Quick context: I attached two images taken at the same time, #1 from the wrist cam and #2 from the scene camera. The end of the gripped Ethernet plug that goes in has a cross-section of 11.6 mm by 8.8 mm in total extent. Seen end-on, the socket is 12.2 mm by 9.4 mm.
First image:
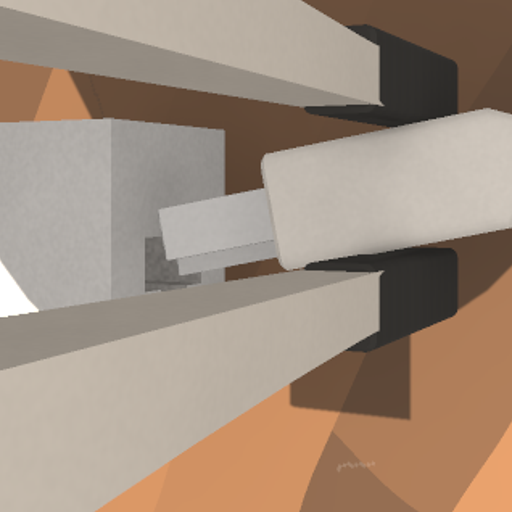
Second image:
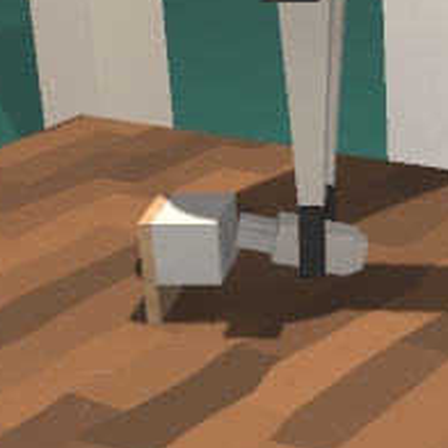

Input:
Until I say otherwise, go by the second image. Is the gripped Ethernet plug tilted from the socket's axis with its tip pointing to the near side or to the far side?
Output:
near side
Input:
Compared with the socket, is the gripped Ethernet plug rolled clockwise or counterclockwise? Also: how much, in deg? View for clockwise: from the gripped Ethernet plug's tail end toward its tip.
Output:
0 degrees
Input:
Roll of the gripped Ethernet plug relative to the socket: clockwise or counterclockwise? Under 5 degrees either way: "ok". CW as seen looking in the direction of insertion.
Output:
ok
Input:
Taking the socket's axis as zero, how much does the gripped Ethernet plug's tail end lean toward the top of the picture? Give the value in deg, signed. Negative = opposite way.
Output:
-11
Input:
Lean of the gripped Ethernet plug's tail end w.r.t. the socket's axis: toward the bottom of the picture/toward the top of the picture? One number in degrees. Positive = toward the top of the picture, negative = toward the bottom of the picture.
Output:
-11
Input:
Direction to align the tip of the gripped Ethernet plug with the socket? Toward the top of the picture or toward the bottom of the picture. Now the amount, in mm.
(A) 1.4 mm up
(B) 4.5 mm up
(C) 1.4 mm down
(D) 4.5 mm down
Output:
D
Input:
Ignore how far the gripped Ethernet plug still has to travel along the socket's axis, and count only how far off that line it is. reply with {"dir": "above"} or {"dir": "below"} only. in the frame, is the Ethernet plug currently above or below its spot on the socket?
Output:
{"dir": "above"}
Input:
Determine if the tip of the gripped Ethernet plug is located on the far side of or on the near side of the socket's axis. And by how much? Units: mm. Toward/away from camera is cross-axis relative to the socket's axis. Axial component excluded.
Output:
far side, 2.6 mm
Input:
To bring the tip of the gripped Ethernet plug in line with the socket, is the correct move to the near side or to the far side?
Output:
near side
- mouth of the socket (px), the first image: (174, 261)
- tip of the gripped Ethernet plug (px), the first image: (178, 234)
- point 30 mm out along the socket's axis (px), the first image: (369, 269)
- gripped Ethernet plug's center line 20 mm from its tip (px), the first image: (322, 205)
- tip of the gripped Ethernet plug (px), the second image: (236, 229)
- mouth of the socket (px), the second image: (227, 240)
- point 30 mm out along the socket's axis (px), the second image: (304, 241)
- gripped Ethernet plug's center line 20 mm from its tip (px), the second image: (287, 239)
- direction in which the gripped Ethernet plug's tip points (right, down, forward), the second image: [-0.98, -0.19, -0.01]
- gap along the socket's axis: 3.2 mm
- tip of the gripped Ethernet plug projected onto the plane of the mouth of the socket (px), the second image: (228, 229)
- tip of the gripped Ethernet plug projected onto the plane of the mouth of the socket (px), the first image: (158, 233)
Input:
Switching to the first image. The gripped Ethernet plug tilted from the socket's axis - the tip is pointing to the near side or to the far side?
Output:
near side
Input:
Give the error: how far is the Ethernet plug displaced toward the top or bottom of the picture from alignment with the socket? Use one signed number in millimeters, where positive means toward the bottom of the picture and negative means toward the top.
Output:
-3.7 mm
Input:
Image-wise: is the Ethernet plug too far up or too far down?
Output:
Too far up
